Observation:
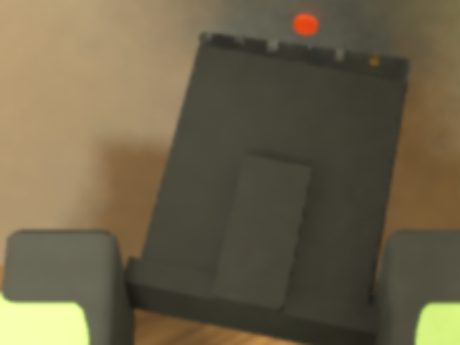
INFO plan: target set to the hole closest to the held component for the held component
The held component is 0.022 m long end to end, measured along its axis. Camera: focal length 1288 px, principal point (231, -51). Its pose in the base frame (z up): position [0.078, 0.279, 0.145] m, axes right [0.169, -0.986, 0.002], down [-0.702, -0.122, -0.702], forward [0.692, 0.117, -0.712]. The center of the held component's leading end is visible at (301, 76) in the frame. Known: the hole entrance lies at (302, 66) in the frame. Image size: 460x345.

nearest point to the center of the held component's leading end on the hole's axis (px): (301, 75)

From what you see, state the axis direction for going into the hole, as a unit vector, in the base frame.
[1.00, 0.00, 0.00]

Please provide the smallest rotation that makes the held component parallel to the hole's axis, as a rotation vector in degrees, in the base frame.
[0, 10, 3]

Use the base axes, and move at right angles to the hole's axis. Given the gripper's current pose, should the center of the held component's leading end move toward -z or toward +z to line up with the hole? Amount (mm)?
0 mm
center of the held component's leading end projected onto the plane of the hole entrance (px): (303, 66)
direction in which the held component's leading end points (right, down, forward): [0.22, -0.80, 0.55]

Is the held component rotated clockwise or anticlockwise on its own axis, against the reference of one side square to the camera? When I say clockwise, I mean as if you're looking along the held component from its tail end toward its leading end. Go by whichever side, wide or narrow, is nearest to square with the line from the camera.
anticlockwise
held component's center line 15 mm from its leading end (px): (266, 238)

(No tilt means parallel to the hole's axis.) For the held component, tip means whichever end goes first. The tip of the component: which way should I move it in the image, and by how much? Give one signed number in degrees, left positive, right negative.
2.4°

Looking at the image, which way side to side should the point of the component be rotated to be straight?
Left
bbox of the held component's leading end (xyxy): [198, 41, 408, 110]

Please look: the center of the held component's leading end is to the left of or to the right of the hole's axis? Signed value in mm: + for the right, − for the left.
0
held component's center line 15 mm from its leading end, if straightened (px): (276, 224)

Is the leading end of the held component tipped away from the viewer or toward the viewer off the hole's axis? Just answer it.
toward

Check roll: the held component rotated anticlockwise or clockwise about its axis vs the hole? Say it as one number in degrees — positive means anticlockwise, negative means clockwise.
0.0
